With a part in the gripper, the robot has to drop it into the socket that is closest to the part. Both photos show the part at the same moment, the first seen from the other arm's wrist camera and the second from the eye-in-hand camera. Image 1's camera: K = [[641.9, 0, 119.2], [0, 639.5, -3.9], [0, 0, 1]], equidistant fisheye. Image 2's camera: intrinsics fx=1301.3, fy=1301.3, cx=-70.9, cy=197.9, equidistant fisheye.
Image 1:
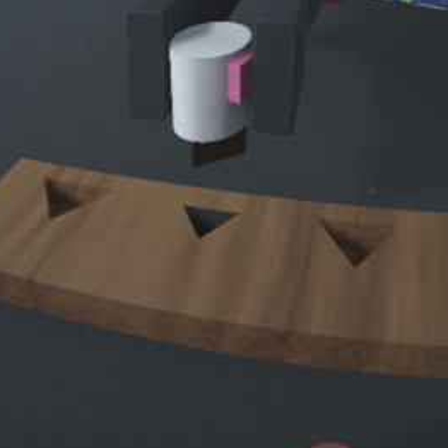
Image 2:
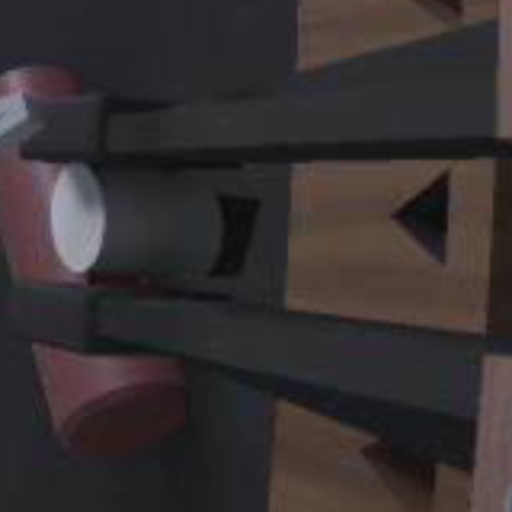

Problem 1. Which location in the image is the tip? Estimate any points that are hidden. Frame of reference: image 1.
[212, 152]
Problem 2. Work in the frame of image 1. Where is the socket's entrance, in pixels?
[207, 218]
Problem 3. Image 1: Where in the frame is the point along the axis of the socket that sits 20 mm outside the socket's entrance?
[209, 157]
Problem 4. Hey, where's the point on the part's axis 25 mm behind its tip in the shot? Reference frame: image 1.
[211, 57]
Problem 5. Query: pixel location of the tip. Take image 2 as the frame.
[240, 228]
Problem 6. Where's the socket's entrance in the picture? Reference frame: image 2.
[428, 217]
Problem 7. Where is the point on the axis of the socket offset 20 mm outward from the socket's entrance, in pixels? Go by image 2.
[337, 210]
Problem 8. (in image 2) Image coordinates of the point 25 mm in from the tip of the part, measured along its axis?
[101, 218]
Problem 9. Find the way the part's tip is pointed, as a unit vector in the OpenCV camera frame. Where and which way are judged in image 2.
[0.95, 0.07, 0.30]
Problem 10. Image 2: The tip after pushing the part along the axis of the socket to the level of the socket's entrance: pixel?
[375, 236]
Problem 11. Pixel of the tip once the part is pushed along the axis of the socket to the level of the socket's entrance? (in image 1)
[209, 249]
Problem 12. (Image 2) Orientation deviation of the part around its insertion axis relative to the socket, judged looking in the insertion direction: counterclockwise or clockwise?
clockwise
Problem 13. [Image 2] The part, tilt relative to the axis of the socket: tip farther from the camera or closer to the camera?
Closer
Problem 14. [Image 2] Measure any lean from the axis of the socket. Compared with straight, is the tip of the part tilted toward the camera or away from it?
The tip is tilted 4° toward the camera.
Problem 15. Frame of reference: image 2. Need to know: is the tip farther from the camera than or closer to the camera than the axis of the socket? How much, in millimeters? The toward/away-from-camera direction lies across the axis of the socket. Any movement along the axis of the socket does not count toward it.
Farther, 13.2 mm
